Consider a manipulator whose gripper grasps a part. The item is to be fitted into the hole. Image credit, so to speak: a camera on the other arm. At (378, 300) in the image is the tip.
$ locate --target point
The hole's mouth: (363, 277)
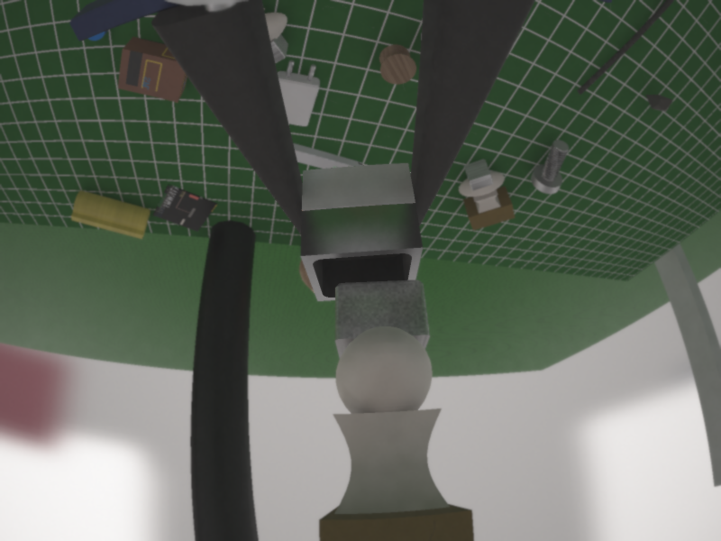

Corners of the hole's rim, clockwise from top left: (311, 259), (412, 252), (405, 292), (323, 298)
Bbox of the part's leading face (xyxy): [337, 279, 420, 318]
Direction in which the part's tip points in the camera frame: [-0.03, -0.85, 0.53]
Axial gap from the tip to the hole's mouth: 7.4 mm
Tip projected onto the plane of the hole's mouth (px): (376, 279)
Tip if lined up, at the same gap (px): (365, 299)
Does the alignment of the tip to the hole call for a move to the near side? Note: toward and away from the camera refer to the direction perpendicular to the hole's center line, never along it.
Yes
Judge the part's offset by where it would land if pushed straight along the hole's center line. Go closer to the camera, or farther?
Closer.
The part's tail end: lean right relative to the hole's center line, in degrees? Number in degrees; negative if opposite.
-1.3
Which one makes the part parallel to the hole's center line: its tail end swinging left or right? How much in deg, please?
Right, 1.3 deg
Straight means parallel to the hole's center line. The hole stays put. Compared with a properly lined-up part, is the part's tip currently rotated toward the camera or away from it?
The tip is rotated 6.0° away from the camera.
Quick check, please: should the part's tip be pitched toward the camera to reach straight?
Yes
